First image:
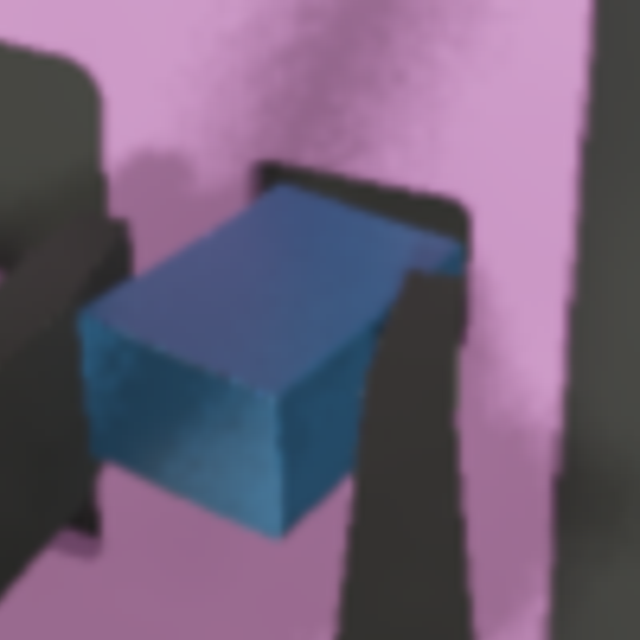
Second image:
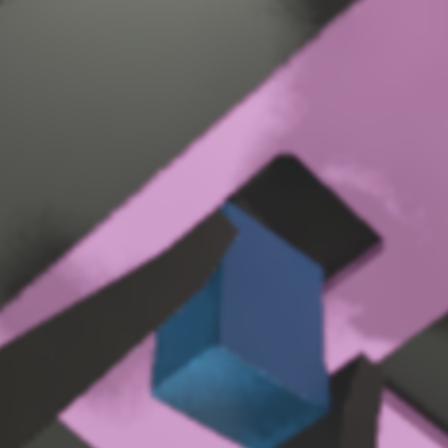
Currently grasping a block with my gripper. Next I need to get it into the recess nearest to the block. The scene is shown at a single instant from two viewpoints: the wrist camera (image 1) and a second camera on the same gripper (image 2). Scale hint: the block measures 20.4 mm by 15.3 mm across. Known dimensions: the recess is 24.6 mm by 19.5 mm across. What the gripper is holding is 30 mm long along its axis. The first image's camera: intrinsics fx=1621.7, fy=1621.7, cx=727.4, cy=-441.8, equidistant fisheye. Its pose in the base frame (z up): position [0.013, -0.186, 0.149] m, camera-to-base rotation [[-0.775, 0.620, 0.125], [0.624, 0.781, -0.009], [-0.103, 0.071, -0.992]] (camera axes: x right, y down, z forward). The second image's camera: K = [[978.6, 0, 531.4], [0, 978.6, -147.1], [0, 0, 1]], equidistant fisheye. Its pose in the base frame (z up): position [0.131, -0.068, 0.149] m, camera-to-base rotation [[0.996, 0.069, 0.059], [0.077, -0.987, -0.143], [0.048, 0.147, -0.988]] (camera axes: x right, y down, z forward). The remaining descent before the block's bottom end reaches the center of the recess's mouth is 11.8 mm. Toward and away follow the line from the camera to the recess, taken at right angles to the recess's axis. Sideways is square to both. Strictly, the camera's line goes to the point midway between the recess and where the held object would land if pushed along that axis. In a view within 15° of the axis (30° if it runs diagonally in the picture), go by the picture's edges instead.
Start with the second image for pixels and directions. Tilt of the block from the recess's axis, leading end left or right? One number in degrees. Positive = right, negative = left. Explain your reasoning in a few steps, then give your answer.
Leading end at (244, 260)
30 mm back along its center line: (239, 404)
If it were straight, that would be at (198, 375)
The difference has a component of 48.5 px right
At about 7.55 px/mm, that's 48.5 / 7.55 = 6.4 mm
Its rear end leans asin(6.4 / 30) = 12° that way, so its leading end points left
Final answer: -12

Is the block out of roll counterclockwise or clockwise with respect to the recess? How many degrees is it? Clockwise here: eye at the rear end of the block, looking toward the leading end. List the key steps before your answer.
Across its leading end, its midline runs from (195, 225) to (291, 292)
Matched to the recess, that would run from (195, 225) to (291, 292)
So it's rolled about 0°
Final answer: 0°

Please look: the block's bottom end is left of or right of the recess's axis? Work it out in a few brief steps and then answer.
Leading end at (244, 260), recess at (299, 228)
Gap along the axis ≈ 11.8 mm
Pushed straight in, it lands at (259, 224)
Its miss has a component of 39.3 px left
Scale that way ≈ 5.97 px/mm
Offset = 39.3 / 5.97 = 6.6 mm
Final answer: Left

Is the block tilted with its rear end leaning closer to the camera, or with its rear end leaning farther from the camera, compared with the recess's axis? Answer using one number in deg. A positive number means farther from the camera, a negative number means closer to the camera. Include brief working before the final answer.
If it were straight, the block would be seen about 35° from end-on
It's seen about 42° from end-on
Its rear end leans 42 - 35 = 7° farther from the camera, so its leading end points closer to the camera
Final answer: 7
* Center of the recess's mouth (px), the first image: (355, 258)
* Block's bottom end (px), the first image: (367, 281)
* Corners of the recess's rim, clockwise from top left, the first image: (244, 153), (475, 198), (467, 358), (246, 311)
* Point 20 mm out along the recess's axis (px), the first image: (290, 355)
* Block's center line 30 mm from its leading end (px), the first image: (177, 427)
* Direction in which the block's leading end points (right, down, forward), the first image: [0.34, -0.05, 0.94]
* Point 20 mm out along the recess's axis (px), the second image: (278, 293)
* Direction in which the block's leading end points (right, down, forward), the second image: [-0.20, -0.32, 0.93]
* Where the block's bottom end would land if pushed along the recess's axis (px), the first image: (402, 226)

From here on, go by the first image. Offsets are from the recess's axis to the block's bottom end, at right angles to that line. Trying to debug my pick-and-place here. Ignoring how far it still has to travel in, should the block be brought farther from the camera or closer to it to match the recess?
Farther
